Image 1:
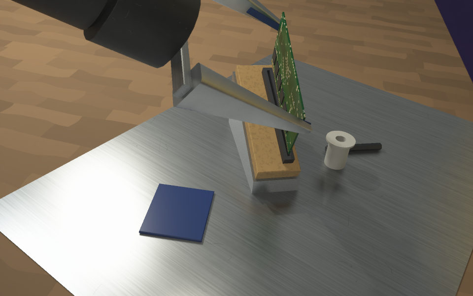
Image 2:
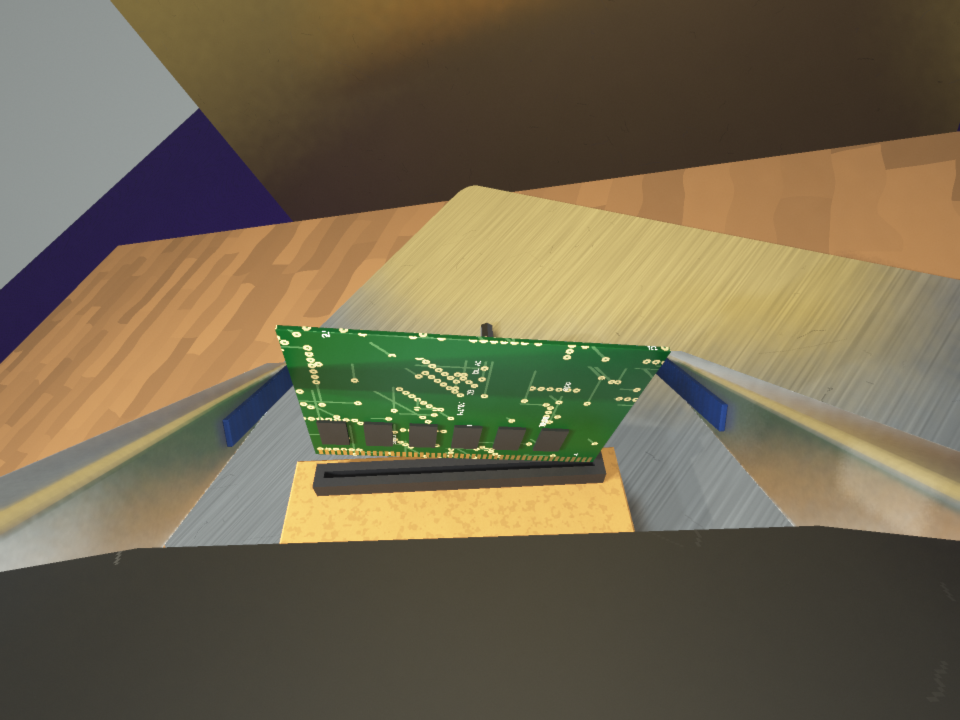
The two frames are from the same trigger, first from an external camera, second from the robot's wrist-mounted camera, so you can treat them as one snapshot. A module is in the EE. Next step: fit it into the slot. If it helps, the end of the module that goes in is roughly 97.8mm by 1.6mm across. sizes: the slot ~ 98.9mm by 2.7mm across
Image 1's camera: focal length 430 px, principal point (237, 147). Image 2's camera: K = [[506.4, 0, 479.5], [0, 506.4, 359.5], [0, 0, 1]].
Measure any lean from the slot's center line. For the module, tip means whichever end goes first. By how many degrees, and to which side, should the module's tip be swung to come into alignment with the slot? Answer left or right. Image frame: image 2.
7 degrees, right
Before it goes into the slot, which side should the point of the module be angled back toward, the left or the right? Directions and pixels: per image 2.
It should be angled back toward the right.
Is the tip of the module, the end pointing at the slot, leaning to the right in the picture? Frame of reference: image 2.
No
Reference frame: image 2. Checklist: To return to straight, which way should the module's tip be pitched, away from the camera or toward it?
The tip should be pitched 6° toward the camera.
